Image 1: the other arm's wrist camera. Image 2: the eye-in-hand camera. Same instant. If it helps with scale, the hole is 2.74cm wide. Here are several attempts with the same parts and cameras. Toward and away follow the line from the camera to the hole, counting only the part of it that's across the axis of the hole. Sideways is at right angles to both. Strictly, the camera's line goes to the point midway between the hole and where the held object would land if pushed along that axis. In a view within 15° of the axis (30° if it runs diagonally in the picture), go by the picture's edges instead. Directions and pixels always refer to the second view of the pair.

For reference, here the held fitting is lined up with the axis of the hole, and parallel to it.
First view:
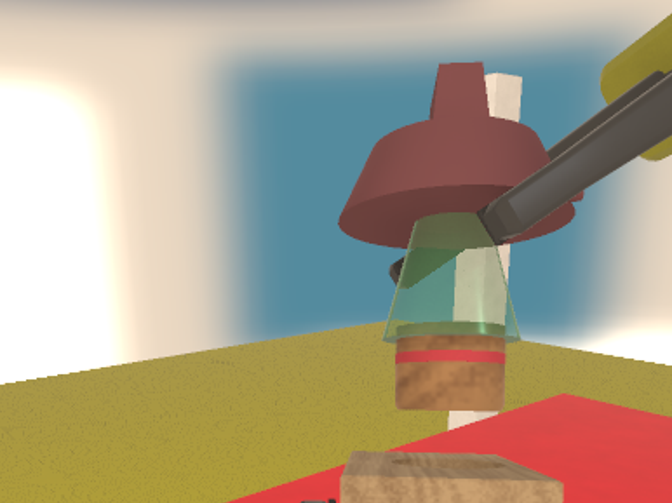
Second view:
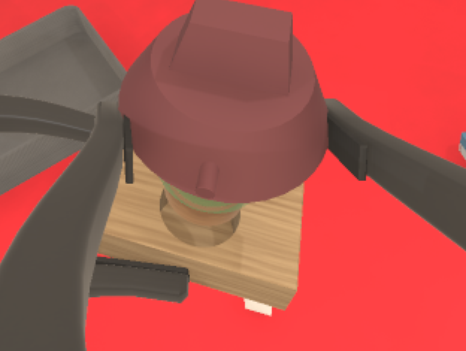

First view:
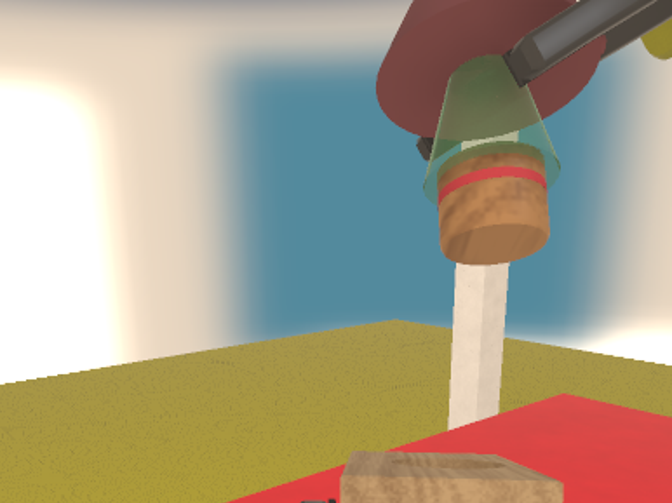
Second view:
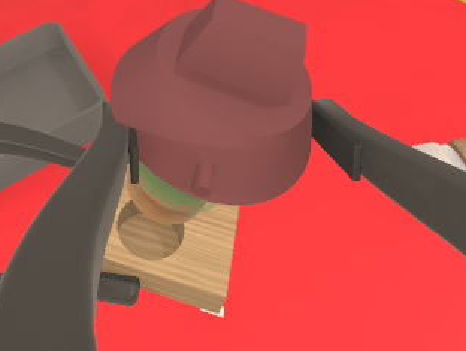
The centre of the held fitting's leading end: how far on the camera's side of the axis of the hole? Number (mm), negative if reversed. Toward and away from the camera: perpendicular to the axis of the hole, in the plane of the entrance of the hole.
11
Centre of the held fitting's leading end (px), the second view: (164, 186)

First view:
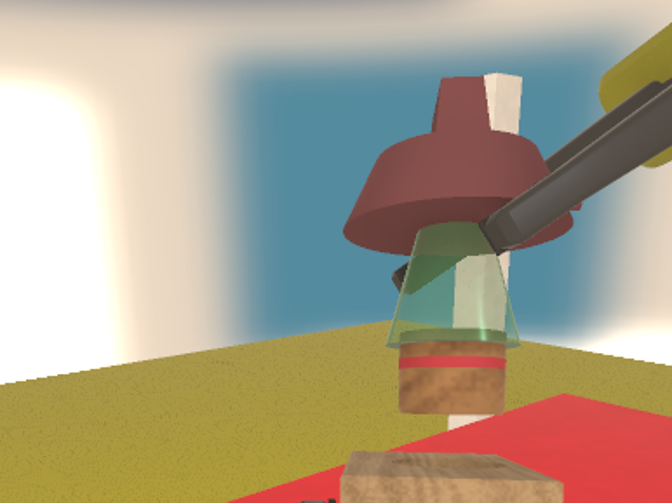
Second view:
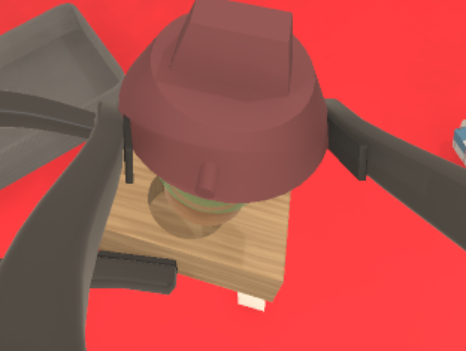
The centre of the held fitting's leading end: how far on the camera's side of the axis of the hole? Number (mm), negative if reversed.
1
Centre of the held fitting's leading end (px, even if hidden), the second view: (203, 188)

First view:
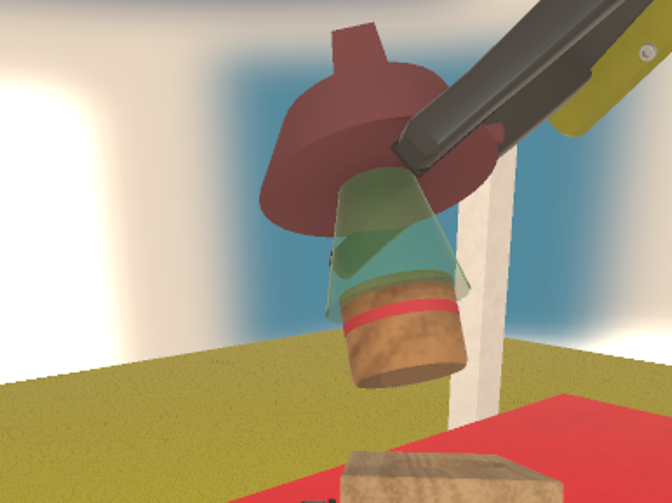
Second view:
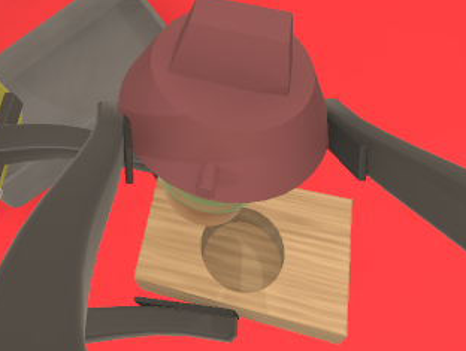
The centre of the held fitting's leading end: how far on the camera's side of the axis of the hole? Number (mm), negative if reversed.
-13
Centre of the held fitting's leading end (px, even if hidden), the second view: (203, 188)

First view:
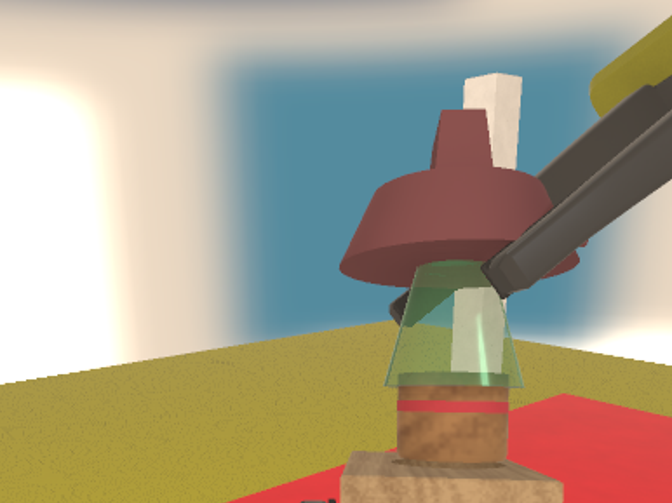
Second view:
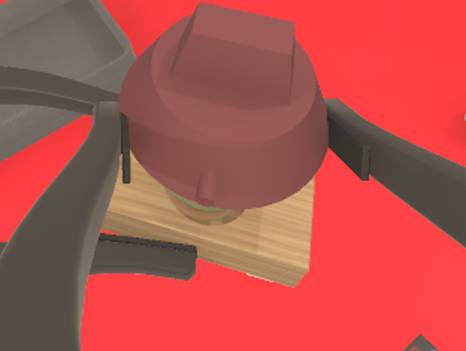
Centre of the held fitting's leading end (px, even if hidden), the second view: (202, 182)

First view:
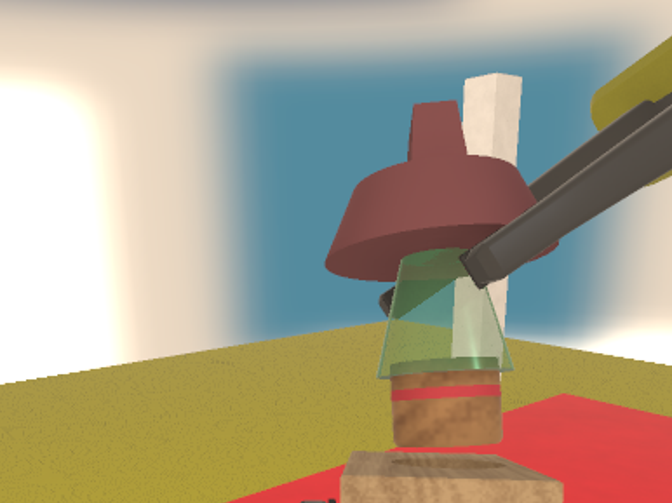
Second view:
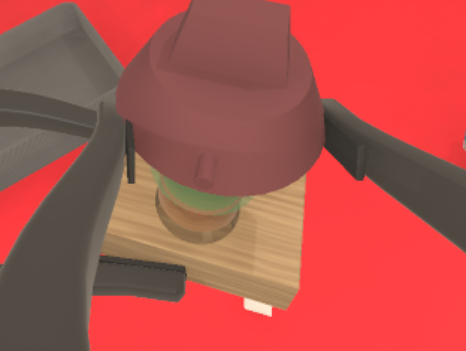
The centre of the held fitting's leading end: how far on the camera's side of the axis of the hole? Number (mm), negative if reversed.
0
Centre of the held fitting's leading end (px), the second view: (197, 195)
